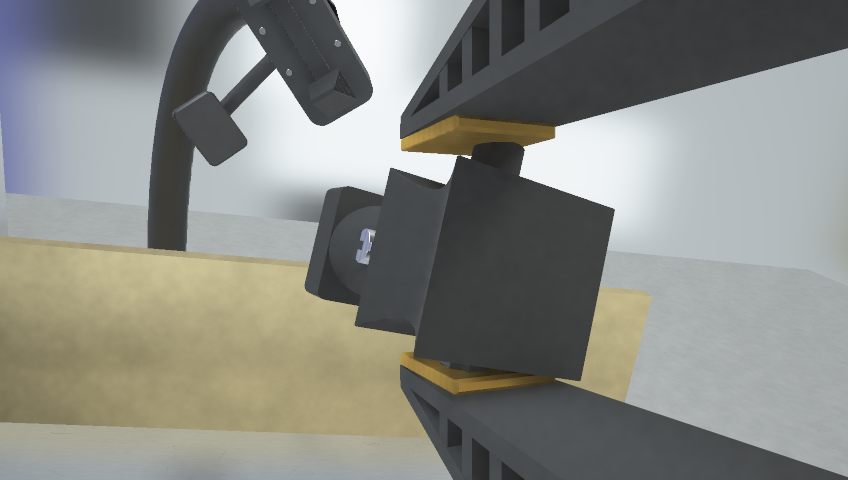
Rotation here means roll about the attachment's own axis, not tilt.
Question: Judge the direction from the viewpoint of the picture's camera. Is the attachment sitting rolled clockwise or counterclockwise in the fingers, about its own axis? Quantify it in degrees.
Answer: clockwise, 13°

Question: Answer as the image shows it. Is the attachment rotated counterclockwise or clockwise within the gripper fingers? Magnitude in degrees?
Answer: clockwise, 13°

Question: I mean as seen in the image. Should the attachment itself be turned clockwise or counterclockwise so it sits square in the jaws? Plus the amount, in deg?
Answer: counterclockwise, 13°
